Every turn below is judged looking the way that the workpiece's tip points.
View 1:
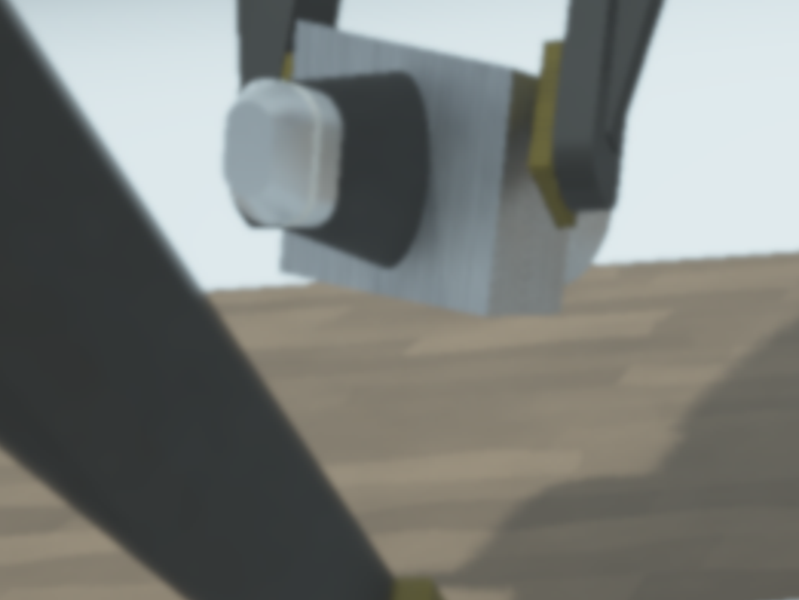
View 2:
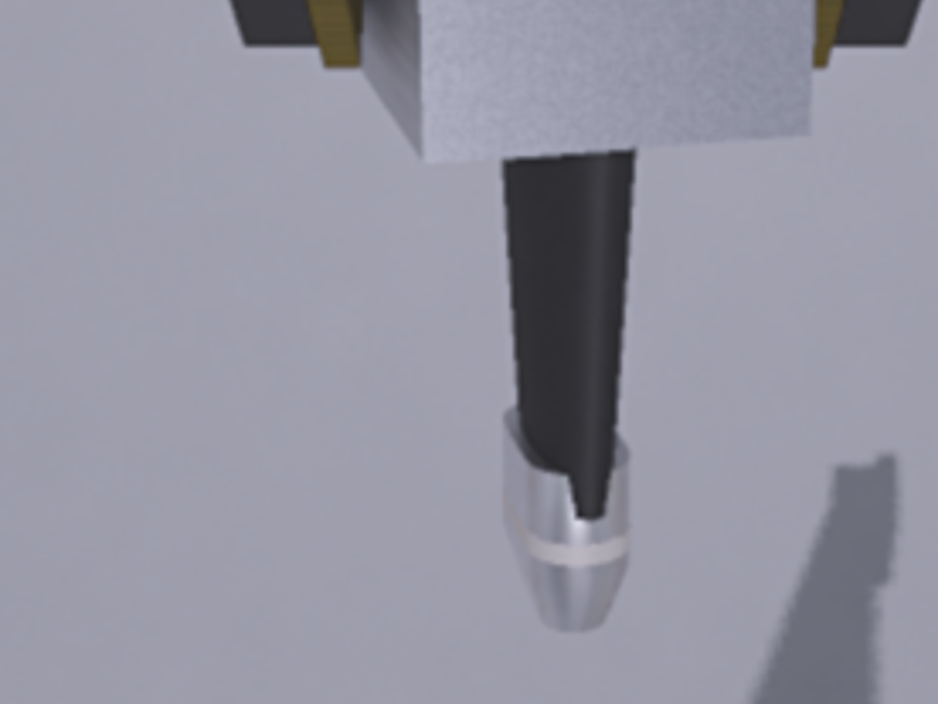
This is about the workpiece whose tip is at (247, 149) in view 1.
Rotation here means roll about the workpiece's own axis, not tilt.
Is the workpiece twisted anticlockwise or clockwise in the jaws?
Anticlockwise
